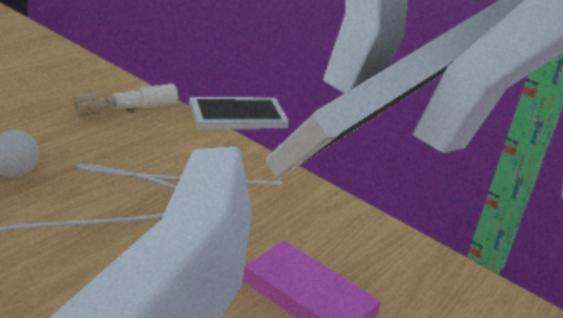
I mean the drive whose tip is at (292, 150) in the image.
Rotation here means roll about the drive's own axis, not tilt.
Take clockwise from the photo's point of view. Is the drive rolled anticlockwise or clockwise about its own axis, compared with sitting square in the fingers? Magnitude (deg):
Clockwise, 30°

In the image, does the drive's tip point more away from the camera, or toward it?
Toward

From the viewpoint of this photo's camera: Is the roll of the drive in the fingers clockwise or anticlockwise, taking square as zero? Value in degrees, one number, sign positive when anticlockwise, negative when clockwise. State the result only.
-30
